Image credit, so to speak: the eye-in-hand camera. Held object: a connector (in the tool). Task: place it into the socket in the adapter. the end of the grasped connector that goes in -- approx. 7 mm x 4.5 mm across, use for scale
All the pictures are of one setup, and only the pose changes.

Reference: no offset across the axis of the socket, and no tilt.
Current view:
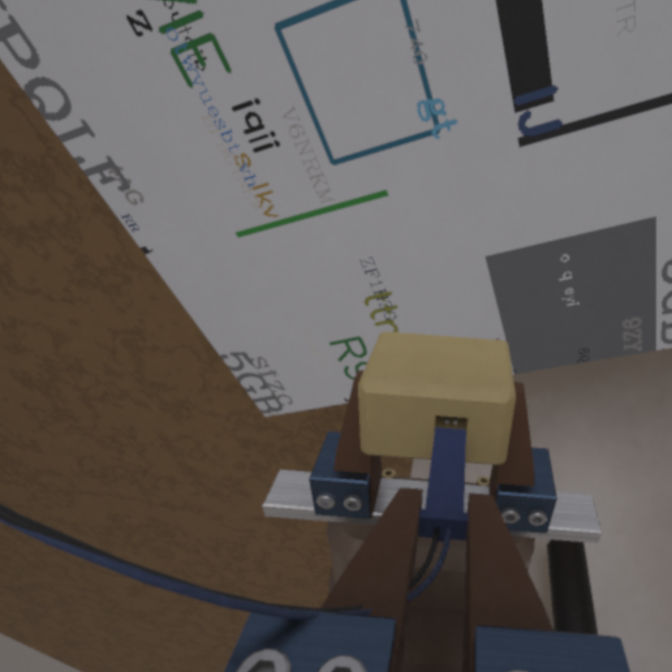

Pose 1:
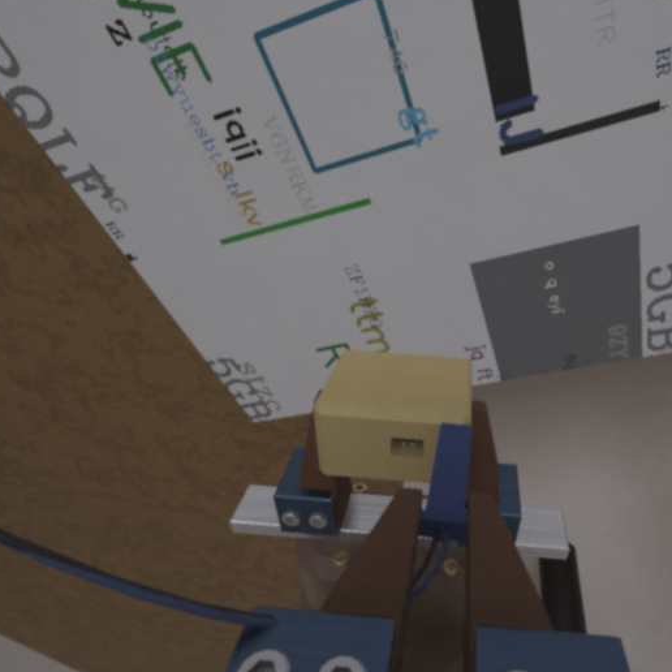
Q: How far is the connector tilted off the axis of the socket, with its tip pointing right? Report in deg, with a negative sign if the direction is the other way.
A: 2.4

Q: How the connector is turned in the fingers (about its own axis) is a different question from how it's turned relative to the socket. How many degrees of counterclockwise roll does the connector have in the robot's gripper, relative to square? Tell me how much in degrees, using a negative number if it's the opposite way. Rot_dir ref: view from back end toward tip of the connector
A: 0.1

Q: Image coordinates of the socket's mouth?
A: [407, 447]

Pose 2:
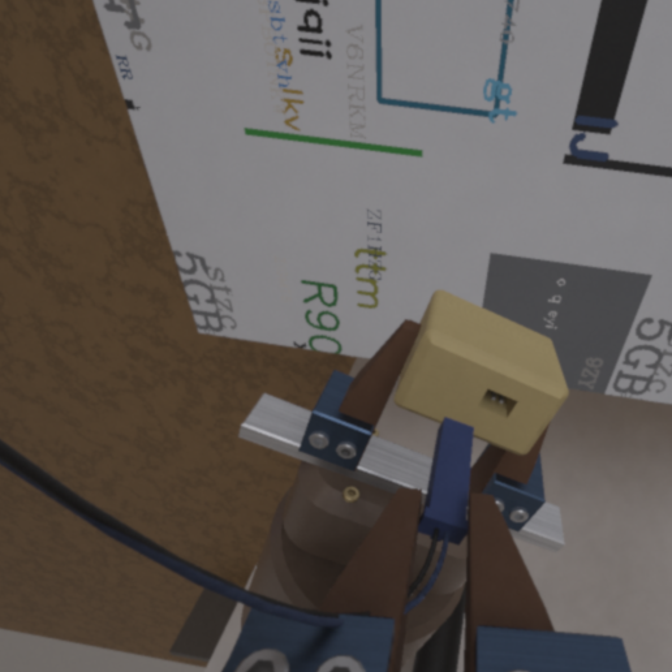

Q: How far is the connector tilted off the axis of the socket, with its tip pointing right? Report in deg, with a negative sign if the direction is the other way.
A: 3.3

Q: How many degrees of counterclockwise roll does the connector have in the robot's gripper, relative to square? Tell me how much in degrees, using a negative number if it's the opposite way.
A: -18.0

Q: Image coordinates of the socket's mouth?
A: [497, 403]

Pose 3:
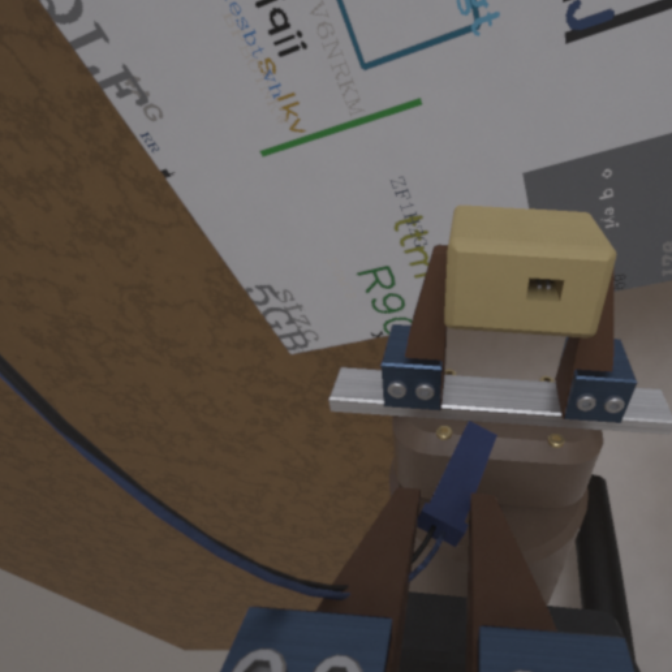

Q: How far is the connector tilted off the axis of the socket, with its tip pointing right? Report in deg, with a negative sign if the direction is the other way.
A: 15.1

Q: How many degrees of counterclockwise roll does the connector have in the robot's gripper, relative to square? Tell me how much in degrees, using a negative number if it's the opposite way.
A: -16.7

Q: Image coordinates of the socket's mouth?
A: [544, 289]

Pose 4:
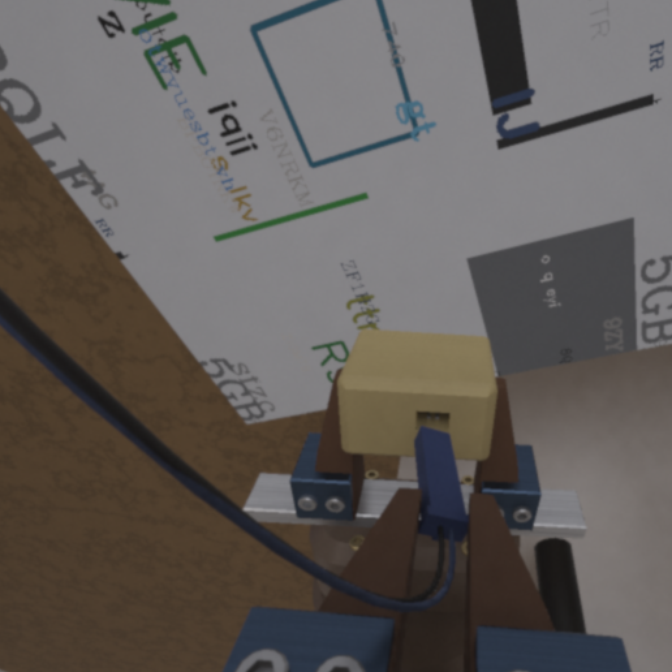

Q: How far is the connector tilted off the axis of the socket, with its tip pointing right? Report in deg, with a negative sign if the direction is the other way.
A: -7.6

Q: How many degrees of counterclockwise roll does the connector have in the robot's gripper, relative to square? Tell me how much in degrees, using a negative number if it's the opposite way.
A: -19.4

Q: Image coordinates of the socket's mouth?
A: [432, 421]

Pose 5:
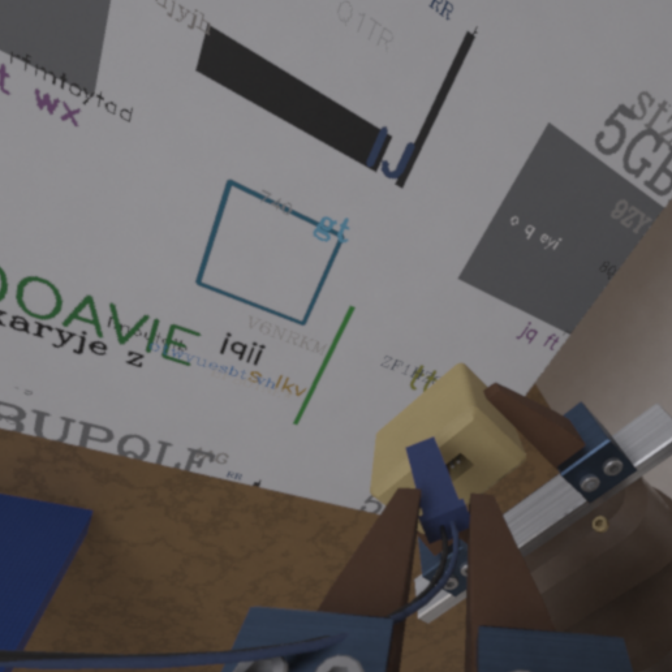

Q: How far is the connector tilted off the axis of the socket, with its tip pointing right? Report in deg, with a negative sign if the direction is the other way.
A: -7.8

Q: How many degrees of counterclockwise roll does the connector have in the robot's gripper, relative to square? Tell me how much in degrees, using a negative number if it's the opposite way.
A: 22.0

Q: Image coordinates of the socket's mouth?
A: [456, 467]

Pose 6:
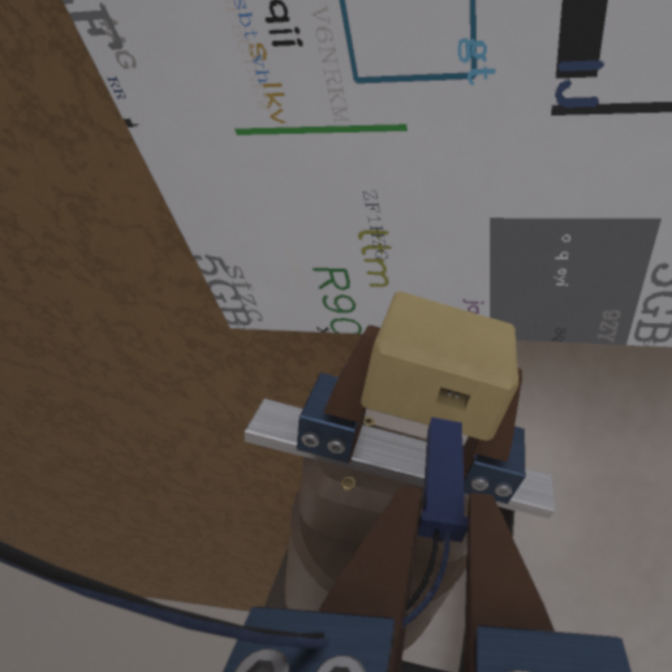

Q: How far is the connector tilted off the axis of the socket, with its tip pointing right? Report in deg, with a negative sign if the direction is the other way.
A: -4.3

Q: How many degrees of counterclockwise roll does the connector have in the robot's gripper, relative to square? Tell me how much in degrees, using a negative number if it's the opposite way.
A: -10.8

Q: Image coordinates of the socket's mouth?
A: [452, 399]

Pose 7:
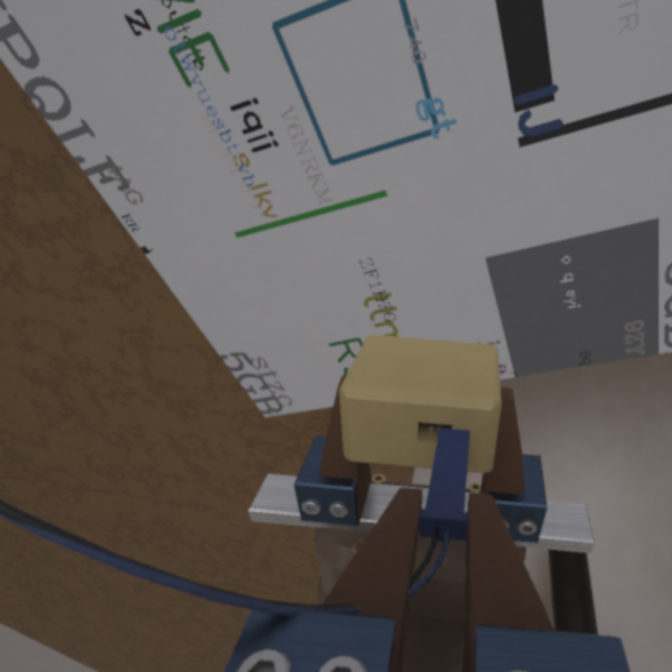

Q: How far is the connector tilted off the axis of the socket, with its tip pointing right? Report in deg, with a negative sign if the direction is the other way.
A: 1.2

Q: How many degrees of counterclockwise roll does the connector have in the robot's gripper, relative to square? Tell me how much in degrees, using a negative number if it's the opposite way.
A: 1.6

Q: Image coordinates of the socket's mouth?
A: [434, 432]
